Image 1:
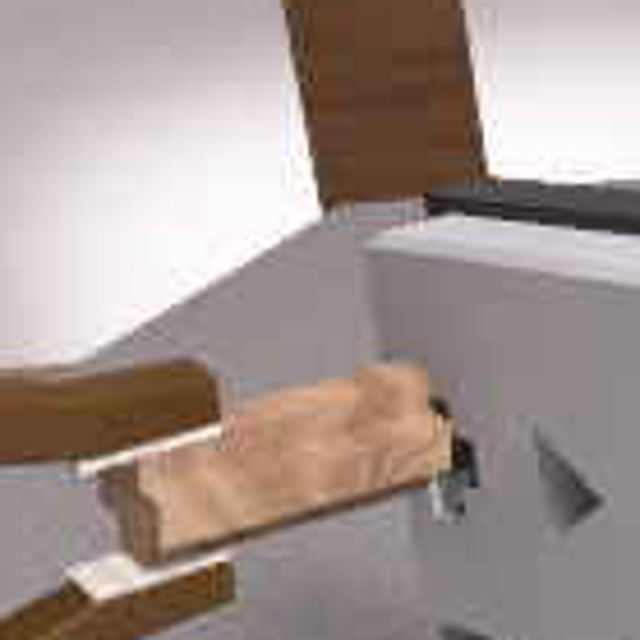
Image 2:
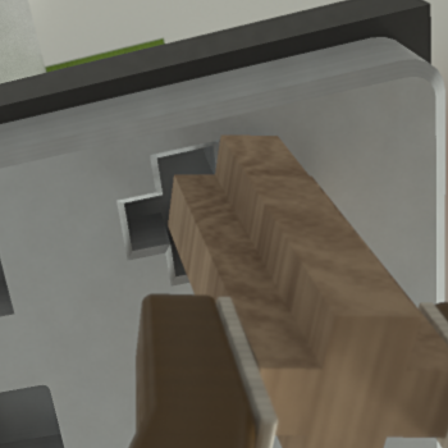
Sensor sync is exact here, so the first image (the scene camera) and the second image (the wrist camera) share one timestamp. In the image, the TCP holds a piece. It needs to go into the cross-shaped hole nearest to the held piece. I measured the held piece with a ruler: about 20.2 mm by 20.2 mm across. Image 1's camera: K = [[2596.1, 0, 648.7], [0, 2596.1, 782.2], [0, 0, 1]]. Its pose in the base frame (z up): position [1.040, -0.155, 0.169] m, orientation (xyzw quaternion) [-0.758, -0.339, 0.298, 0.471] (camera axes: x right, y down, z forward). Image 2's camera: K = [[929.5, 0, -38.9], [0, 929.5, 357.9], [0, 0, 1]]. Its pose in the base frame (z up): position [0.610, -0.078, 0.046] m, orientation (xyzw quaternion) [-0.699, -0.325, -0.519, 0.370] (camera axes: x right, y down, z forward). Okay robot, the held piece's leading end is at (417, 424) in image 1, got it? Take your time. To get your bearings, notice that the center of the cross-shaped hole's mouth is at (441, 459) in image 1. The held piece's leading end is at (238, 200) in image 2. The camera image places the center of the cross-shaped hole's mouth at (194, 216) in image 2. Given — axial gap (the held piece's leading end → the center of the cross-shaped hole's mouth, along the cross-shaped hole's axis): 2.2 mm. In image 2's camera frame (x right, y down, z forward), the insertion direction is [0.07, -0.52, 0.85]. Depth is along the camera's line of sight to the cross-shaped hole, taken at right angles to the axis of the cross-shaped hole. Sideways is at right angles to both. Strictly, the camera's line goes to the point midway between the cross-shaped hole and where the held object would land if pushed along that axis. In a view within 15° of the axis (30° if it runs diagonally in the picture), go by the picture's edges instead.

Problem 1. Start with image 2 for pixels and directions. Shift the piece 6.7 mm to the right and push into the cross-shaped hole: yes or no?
No. That move goes the wrong way. Roll the piece 14° anticlockwise, as seen from its rear end. Shift the piece 6.7 mm to the left. Then slide it straight in.
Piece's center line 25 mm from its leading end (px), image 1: (288, 459)
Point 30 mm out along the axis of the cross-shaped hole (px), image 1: (286, 508)
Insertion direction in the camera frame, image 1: [0.79, -0.33, 0.51]
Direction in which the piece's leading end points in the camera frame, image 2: [0.04, -0.52, 0.85]
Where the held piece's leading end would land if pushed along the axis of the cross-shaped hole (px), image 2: (235, 195)
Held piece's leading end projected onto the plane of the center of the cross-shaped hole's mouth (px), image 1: (428, 420)
